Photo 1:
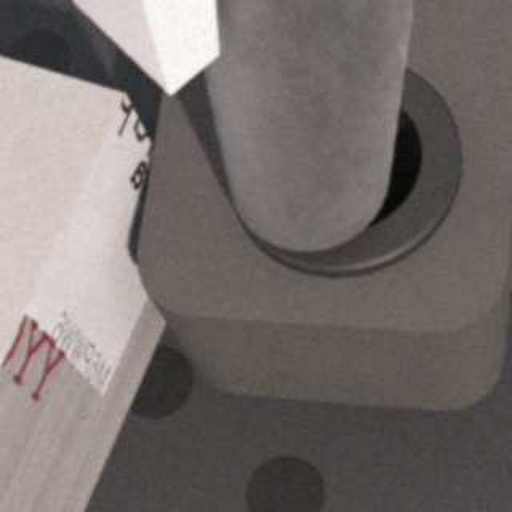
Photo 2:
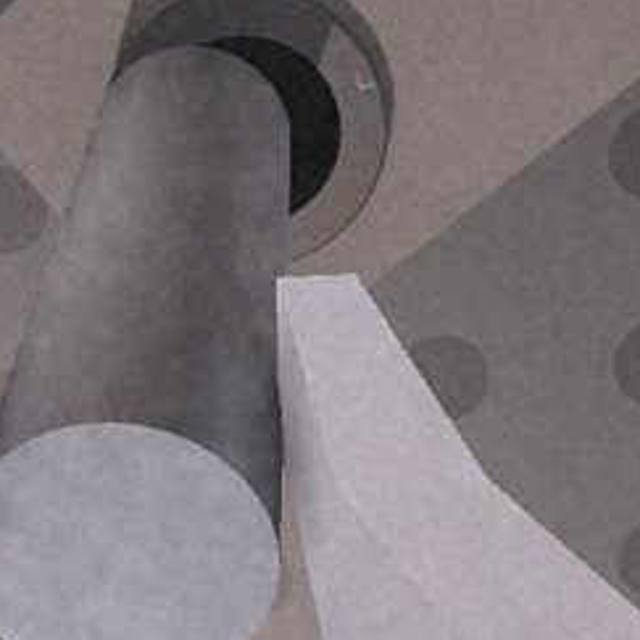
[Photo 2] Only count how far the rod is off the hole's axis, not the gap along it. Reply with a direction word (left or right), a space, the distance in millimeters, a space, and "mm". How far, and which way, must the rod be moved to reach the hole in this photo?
right 4.1 mm

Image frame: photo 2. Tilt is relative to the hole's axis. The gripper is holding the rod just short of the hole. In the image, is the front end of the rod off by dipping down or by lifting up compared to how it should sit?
up

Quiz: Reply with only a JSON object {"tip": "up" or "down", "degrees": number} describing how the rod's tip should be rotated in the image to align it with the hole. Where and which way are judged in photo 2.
{"tip": "down", "degrees": 10}
